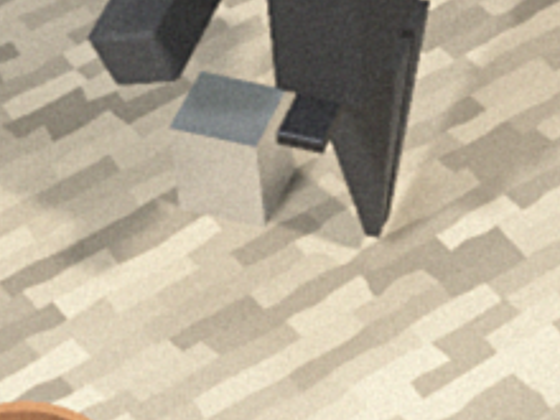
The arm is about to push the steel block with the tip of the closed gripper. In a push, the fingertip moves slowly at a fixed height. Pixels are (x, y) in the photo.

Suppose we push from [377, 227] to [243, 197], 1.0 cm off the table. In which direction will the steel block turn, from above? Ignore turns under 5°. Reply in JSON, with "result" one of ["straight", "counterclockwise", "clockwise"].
{"result": "clockwise"}
